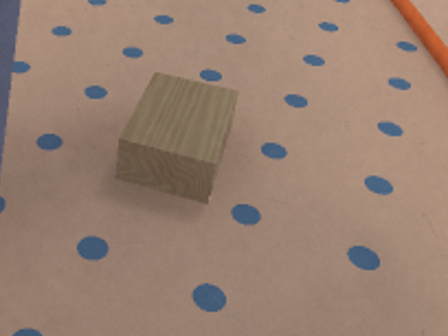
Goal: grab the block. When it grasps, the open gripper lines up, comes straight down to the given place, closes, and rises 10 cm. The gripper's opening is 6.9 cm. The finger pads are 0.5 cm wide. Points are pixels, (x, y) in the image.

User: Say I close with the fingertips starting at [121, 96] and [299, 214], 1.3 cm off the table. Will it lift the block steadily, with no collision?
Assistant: Yes
